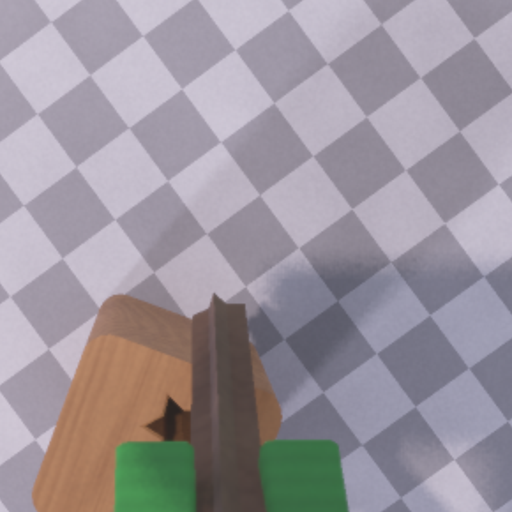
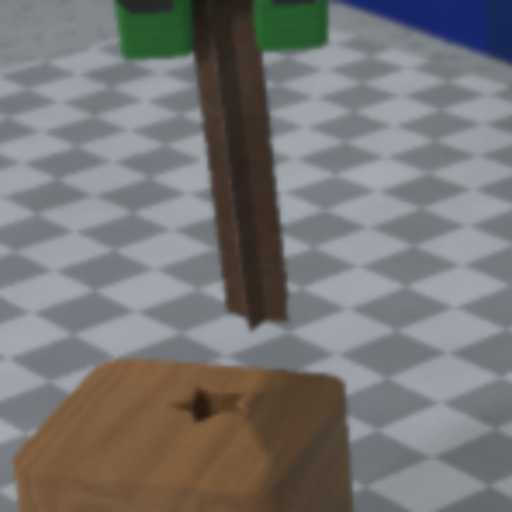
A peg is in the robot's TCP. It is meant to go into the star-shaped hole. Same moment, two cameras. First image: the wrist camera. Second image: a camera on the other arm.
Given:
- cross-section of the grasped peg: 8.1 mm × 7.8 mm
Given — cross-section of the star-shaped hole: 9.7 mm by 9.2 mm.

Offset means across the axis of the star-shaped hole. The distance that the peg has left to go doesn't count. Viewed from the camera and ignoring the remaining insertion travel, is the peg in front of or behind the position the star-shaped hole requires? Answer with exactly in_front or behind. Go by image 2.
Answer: behind
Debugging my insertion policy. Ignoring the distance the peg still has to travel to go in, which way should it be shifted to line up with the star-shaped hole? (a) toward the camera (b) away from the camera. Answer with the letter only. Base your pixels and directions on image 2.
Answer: a
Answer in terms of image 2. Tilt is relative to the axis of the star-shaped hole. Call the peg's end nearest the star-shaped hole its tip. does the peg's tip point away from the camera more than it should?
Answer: yes
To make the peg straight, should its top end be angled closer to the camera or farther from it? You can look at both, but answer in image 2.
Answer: It should be angled farther from the camera.
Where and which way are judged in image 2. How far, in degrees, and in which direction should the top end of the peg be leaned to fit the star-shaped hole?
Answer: 2° to the right
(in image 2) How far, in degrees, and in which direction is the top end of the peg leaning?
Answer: 2° to the left
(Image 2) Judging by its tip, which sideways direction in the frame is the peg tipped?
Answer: Right
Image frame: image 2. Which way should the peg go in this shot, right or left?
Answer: It should go left.
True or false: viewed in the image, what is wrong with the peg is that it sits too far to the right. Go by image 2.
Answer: True
